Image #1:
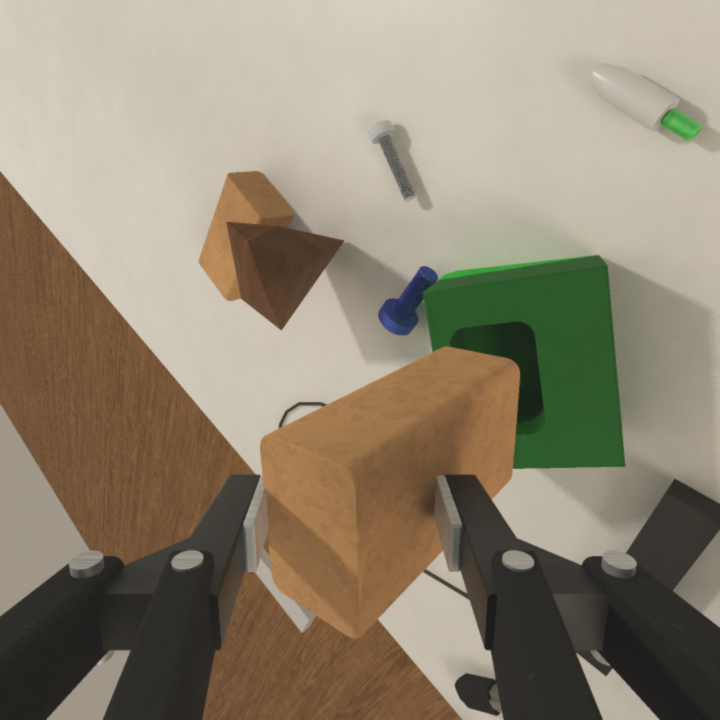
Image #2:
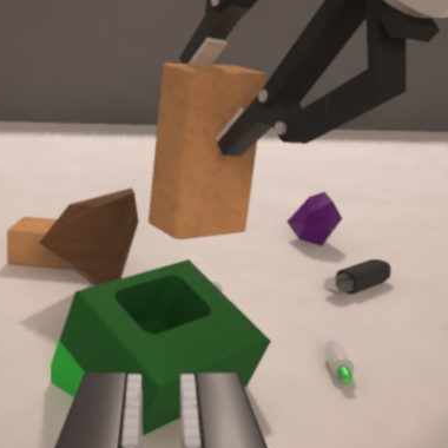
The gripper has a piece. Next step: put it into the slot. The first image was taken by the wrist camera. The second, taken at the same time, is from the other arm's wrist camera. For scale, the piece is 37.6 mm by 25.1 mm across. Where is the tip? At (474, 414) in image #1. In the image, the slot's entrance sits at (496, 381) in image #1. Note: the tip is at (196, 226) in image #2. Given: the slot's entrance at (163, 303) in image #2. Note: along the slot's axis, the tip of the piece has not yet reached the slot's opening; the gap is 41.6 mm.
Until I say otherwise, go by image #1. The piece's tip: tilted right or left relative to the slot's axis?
right

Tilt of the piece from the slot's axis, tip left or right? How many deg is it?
right, 19 degrees

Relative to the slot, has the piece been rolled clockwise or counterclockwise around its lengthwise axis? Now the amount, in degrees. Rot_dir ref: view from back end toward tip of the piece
clockwise, 11 degrees

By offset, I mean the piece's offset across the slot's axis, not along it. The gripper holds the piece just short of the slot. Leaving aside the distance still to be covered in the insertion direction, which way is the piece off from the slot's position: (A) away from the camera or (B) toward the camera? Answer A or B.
B

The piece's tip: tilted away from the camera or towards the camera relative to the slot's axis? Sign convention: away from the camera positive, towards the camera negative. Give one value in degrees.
-7

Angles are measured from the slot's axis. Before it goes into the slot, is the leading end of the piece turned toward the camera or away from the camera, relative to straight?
toward
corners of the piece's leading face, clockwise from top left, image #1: (439, 345), (520, 361), (510, 484), (436, 458)
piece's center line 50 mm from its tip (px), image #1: (366, 494)
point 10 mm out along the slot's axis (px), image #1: (494, 390)
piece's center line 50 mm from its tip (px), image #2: (210, 112)
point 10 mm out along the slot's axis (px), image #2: (170, 286)
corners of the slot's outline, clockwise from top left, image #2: (109, 292), (176, 272), (216, 312), (148, 337)
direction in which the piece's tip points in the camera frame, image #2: [-0.10, 0.96, 0.28]
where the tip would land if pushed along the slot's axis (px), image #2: (167, 297)
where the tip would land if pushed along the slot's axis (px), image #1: (488, 370)
